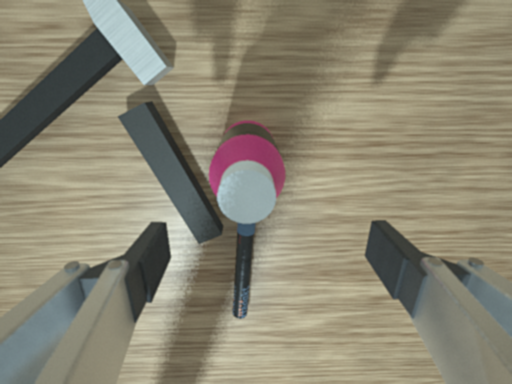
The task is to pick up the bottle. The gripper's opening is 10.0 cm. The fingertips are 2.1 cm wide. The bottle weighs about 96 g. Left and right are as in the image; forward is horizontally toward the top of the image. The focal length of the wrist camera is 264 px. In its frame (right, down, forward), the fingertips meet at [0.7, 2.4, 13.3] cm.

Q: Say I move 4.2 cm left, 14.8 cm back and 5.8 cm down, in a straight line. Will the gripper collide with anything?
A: No.
